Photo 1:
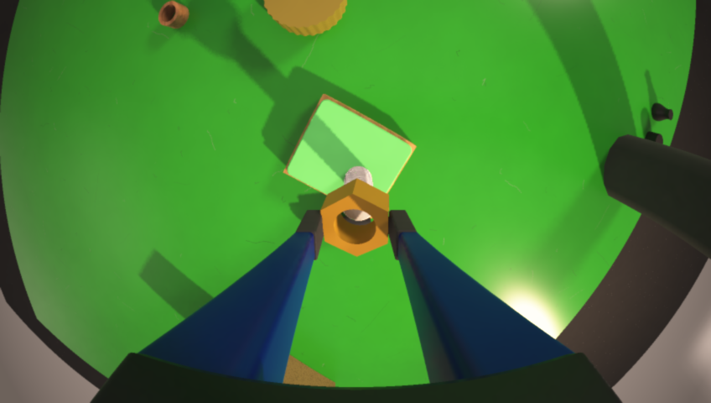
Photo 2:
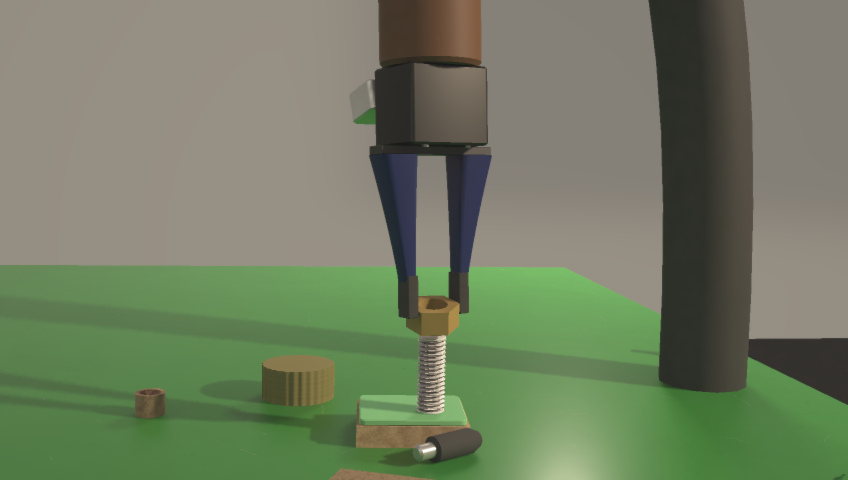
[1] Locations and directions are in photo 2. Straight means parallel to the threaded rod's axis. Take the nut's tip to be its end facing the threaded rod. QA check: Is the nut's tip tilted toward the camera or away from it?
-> The tip is tilted 12° away from the camera.
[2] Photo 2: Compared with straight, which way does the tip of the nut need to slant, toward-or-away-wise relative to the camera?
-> Toward the camera
